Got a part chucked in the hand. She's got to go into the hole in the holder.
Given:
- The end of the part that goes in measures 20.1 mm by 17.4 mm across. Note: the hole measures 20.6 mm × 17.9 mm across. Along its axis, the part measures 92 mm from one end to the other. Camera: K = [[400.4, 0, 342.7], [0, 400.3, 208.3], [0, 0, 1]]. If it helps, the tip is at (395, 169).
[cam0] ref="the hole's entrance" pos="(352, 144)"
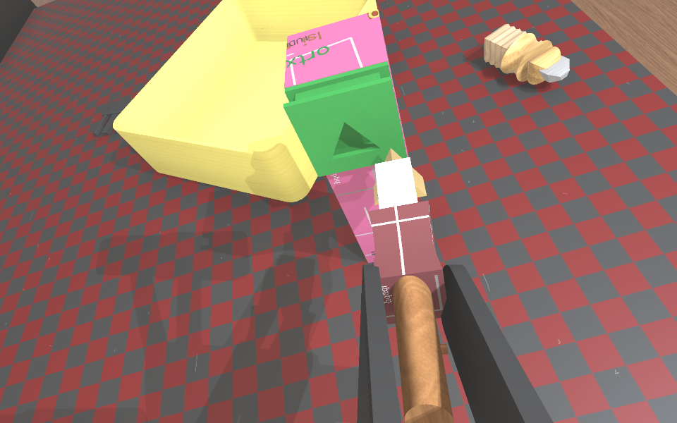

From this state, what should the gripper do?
Tilt the part's back end 10° away from the camera, pivoting on its tip. Move the part 15 mm left and 9 mm toward the camera. Then guide it straight in.
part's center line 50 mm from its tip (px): (409, 273)
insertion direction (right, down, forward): [-0.05, -0.81, 0.58]
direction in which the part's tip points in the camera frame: [0.01, -0.70, 0.71]
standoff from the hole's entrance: 8 mm
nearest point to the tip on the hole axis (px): (353, 159)
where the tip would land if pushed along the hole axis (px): (392, 154)
